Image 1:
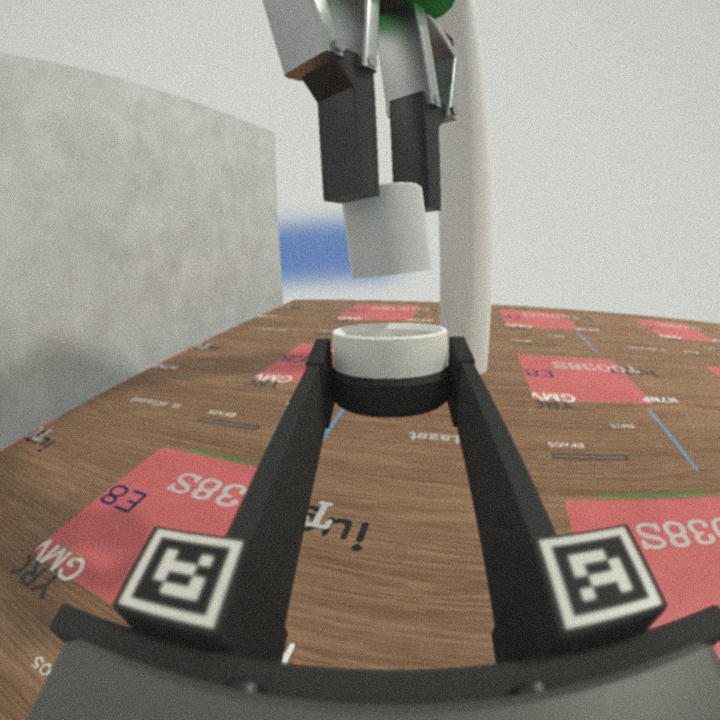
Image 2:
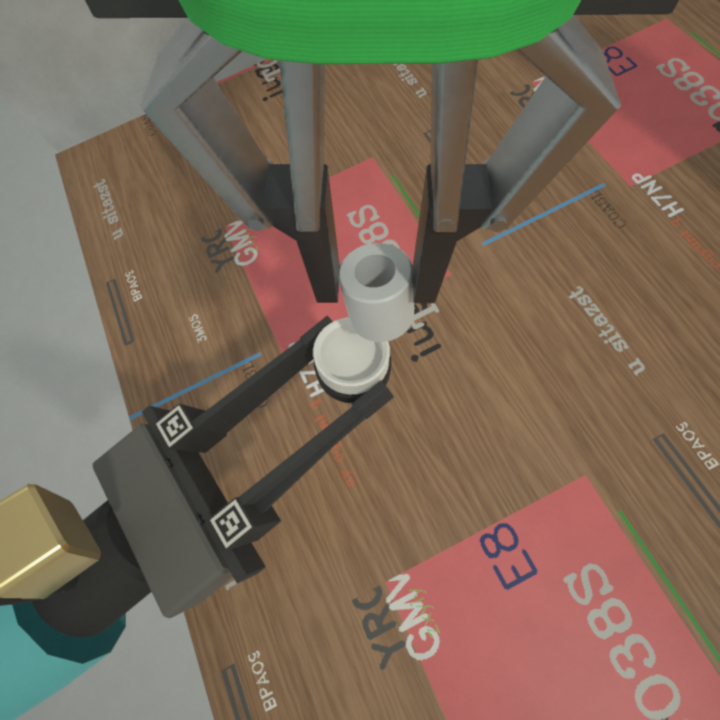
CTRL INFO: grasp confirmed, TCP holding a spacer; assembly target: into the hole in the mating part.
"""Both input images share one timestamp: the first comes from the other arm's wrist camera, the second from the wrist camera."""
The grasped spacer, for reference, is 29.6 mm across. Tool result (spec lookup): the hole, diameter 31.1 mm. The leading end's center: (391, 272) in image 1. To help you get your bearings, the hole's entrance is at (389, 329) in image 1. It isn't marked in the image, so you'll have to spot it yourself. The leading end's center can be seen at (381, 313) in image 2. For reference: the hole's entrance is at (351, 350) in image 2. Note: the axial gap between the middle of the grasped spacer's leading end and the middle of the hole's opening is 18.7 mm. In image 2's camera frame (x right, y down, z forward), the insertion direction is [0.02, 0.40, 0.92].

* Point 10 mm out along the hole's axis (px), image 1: (389, 298)
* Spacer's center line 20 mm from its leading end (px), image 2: (377, 287)
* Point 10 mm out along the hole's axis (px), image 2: (350, 340)
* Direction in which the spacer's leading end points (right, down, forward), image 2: [0.12, 0.44, 0.89]
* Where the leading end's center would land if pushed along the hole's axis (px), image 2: (380, 332)
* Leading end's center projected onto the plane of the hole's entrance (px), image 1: (392, 323)

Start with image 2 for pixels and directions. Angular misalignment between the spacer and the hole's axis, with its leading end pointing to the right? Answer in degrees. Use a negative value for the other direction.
5.7

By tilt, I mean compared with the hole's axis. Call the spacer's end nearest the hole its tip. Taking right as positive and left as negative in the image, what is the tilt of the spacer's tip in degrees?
5.7°

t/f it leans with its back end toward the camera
false

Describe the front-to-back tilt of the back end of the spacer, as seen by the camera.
Leaning away from the camera

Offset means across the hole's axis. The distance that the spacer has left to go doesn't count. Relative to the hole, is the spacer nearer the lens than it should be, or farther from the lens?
Farther
